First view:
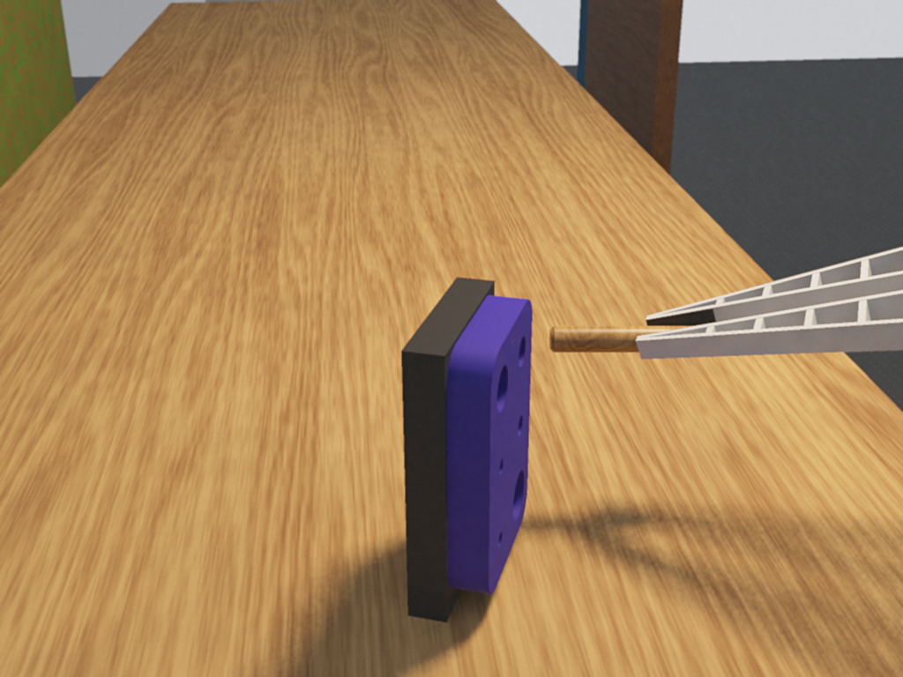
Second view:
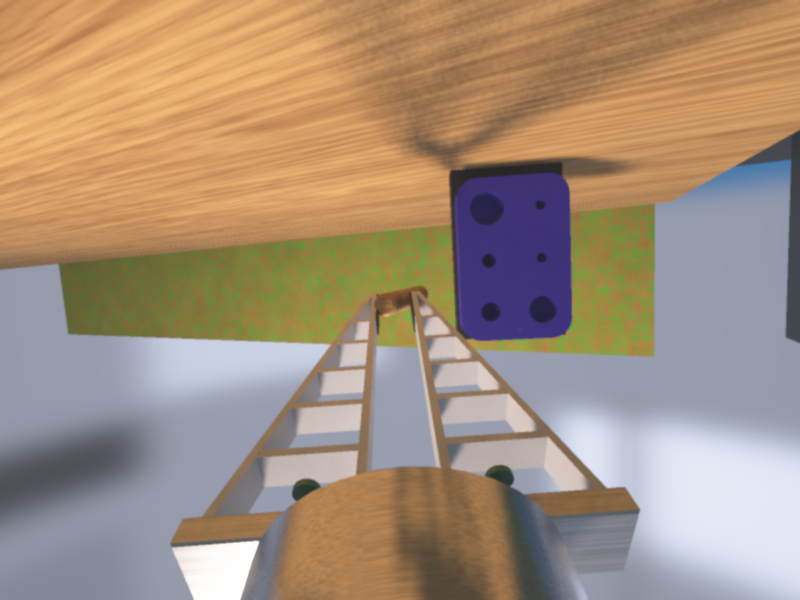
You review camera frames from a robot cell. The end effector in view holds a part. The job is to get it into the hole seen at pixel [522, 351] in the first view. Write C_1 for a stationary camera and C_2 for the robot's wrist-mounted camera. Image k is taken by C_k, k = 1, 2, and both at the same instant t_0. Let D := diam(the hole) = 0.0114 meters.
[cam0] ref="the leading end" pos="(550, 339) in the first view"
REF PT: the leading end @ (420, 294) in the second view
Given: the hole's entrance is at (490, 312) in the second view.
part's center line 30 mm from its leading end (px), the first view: (626, 339)
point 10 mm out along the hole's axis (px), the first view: (549, 354)
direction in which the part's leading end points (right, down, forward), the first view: [-1.00, 0.00, 0.00]
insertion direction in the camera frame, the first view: [-0.96, -0.11, 0.25]
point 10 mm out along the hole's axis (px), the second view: (494, 314)
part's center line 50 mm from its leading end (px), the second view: (390, 303)
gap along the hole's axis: 2.6 mm
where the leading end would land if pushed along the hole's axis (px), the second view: (420, 294)
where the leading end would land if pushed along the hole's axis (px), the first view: (543, 338)
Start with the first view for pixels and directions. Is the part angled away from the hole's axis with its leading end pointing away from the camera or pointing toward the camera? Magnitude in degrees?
toward, 15°
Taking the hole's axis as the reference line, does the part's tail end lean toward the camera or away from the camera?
away
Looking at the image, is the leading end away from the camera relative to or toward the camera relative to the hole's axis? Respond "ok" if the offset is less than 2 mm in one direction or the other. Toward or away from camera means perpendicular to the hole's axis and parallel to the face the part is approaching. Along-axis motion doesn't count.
away
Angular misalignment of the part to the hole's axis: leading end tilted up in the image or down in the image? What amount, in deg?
down, 6°
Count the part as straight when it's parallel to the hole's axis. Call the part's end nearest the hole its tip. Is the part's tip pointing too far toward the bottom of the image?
Yes
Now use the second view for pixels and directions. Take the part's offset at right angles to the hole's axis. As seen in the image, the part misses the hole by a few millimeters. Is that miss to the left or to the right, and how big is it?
To the left, 41.8 mm
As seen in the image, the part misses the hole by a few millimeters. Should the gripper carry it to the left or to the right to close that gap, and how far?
To the right, 41.8 mm
